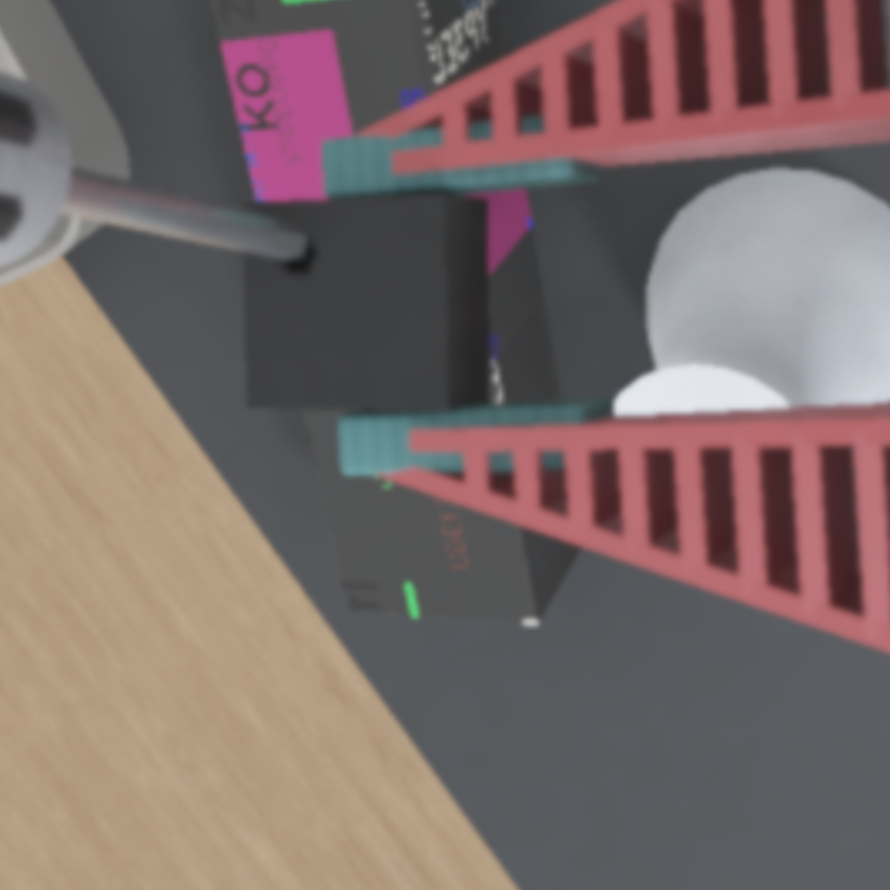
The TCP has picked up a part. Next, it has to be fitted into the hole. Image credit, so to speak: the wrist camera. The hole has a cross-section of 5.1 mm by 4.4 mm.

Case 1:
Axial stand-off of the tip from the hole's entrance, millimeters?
0.3 mm
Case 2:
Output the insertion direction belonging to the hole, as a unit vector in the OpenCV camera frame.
[0.47, -0.03, 0.88]
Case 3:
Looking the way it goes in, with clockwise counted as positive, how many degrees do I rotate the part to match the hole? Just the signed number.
+13
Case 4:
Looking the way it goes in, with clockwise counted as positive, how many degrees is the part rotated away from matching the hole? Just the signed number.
-13
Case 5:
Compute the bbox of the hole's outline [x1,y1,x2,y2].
[278, 236, 314, 272]
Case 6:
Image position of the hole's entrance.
(296, 254)
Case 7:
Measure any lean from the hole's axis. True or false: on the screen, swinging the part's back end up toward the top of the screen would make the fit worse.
True
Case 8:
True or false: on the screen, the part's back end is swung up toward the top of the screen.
True
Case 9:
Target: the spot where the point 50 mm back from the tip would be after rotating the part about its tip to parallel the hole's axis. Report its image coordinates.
(83, 232)
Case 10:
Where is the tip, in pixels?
(291, 241)
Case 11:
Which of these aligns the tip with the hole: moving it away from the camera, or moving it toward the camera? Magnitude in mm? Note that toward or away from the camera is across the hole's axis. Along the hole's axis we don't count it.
toward, 0.6 mm
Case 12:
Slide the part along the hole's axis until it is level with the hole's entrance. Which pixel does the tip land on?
(292, 241)
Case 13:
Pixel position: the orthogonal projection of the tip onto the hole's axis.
(295, 254)
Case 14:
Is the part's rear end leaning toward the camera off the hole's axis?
yes
